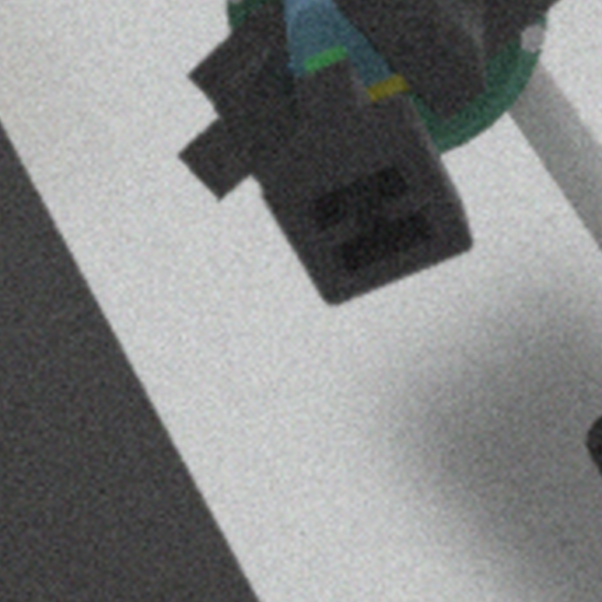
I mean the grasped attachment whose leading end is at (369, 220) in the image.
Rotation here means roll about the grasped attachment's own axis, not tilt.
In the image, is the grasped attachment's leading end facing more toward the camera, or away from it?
toward

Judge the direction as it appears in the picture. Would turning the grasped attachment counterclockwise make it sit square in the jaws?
yes

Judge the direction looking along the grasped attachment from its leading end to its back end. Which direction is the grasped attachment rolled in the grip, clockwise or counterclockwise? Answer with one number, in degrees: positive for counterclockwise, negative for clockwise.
-18

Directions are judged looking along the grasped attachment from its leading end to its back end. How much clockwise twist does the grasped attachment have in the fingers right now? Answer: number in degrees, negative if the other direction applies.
18
